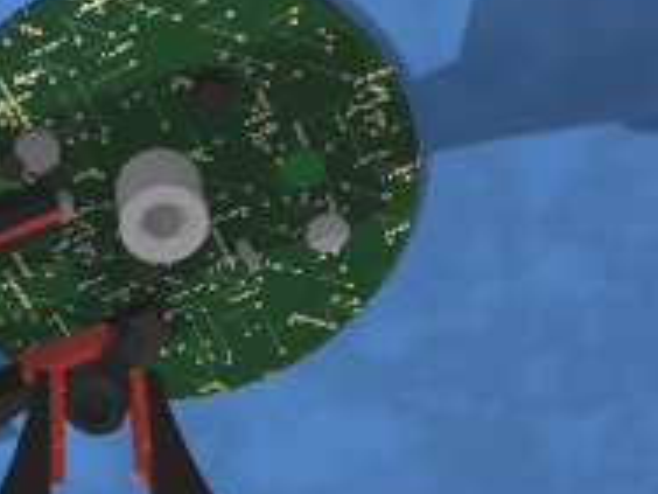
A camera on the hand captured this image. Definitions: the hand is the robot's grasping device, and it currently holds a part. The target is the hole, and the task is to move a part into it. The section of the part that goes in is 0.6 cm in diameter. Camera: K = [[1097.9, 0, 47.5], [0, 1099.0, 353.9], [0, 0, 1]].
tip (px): (127, 338)
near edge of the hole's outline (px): (162, 209)
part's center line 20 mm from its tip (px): (97, 399)
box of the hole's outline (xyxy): [144, 209, 184, 243]
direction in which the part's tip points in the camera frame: [0.27, -0.44, 0.86]
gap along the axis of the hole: 19.6 mm
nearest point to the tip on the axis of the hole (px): (175, 294)
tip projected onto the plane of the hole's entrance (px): (120, 268)
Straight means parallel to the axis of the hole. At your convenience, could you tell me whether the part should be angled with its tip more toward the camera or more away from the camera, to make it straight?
Toward
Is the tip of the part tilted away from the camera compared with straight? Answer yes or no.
yes
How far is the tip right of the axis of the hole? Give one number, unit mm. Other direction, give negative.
-8.1
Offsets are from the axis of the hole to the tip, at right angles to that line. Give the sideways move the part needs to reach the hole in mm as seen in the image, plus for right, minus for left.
+8.1 mm
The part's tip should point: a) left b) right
a
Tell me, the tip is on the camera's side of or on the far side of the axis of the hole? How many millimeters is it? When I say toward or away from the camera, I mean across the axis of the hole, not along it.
far side, 7.1 mm
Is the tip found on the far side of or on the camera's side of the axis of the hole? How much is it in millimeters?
far side, 7.1 mm
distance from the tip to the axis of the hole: 10.7 mm
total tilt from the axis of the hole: 19°
